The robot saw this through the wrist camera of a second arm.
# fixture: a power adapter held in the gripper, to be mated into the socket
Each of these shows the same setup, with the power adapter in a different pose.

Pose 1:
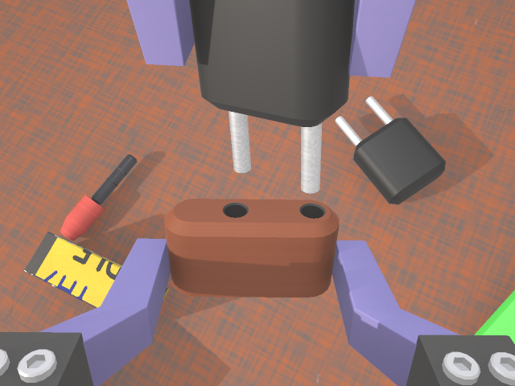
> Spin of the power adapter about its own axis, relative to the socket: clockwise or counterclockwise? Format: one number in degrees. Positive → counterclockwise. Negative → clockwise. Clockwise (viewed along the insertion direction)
-33

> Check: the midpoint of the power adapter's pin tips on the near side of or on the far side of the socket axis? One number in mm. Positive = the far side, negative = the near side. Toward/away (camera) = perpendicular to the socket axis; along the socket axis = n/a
2.3

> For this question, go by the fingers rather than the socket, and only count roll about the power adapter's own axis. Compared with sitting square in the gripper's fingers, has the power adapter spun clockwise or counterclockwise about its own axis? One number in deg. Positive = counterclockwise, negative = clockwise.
-26

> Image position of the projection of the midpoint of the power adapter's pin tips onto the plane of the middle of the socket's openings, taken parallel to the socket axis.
[273, 204]

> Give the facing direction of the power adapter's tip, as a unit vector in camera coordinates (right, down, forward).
[0.05, 0.83, 0.55]

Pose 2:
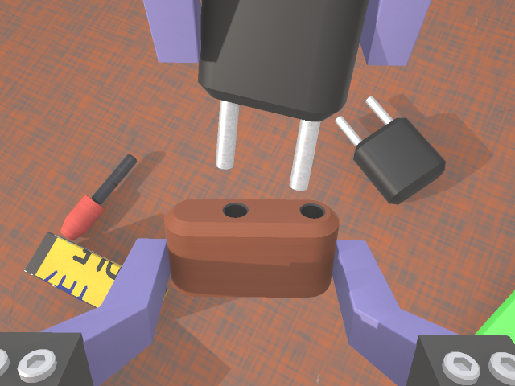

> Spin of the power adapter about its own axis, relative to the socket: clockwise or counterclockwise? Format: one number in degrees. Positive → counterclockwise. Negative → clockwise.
-22

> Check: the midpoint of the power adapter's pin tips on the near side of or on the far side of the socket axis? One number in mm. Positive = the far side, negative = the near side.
1.5

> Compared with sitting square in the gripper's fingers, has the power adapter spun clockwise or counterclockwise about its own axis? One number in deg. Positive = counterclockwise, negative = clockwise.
-21

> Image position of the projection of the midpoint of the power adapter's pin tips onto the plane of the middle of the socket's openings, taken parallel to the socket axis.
[259, 206]

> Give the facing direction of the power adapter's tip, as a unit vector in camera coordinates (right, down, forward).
[-0.11, 0.86, 0.50]
